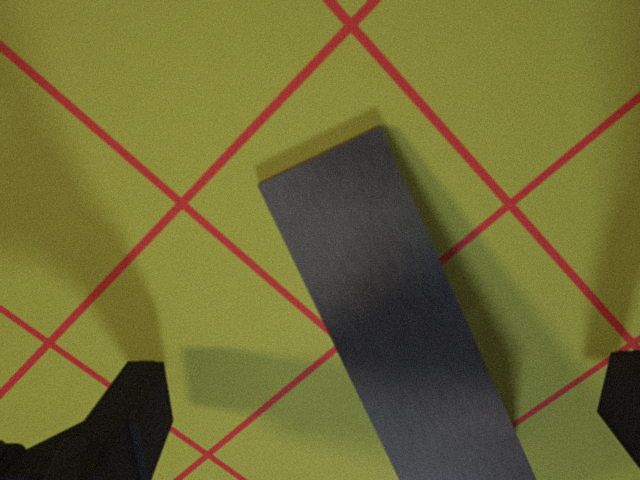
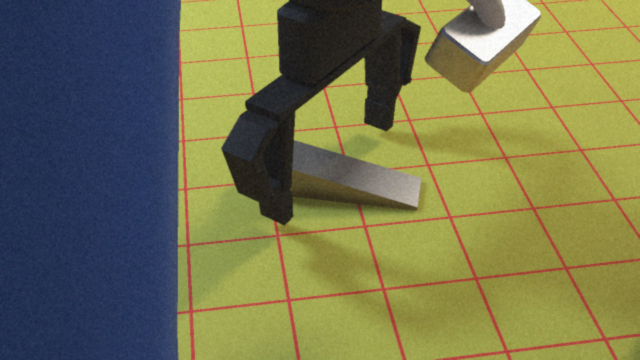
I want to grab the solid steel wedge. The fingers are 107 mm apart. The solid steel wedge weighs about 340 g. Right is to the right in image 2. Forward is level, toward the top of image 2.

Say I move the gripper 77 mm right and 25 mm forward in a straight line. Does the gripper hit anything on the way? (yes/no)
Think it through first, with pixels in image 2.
Path of the gripper's tip: (331, 167) to (446, 143)
Height above the table: 8 mm to 8 mm
After 45 mm, a finger hits the solid steel wedge at (339, 183).
Answer: yes
